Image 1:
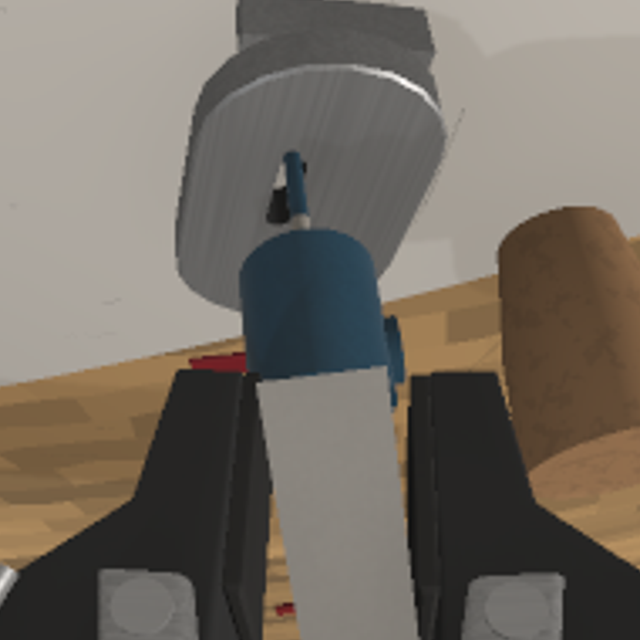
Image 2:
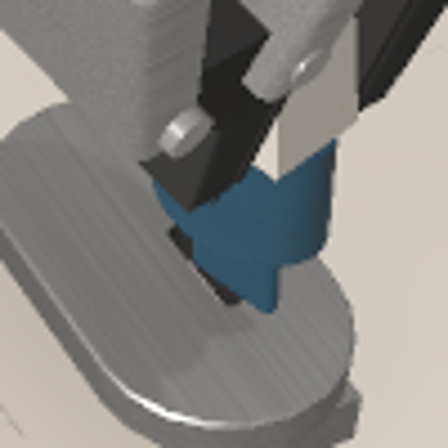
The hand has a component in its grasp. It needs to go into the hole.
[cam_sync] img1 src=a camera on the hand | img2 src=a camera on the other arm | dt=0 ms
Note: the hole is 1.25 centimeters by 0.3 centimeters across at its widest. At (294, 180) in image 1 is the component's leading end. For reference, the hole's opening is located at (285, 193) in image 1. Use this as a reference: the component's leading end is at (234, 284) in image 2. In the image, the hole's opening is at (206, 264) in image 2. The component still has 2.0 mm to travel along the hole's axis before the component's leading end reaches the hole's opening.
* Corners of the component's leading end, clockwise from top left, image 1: (282, 152), (299, 150), (304, 205), (289, 207)
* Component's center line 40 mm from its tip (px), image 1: (345, 550)
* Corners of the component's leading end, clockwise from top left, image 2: (192, 261), (203, 252), (278, 307), (266, 316)
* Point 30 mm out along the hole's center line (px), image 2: (232, 63)
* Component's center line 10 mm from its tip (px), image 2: (238, 218)
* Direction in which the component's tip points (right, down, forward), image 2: [0.09, 0.71, 0.69]
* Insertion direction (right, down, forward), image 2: [0.04, 0.70, 0.72]
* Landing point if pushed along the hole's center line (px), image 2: (233, 296)
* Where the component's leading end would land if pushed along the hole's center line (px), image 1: (292, 165)

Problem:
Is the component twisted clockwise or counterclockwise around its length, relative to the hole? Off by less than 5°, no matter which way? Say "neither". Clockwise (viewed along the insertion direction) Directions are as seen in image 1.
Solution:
Counterclockwise

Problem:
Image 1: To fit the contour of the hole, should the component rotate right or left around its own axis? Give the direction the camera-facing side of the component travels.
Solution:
Right

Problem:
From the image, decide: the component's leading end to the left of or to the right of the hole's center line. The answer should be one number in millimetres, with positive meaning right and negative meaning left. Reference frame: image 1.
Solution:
1.1

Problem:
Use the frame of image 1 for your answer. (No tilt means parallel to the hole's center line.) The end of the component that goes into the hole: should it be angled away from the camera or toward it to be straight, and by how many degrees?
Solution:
Away from the camera, 3°

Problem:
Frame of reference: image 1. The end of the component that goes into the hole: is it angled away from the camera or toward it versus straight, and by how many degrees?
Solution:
Toward the camera, 3°

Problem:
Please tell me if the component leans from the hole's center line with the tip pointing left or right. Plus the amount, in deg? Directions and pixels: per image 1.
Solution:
Left, 1°

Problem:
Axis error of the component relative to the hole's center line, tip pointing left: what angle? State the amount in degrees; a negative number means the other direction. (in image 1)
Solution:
1

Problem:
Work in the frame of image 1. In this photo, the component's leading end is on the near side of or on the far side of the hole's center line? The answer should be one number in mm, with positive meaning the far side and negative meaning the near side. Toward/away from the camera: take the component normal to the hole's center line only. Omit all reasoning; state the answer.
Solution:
-4.9
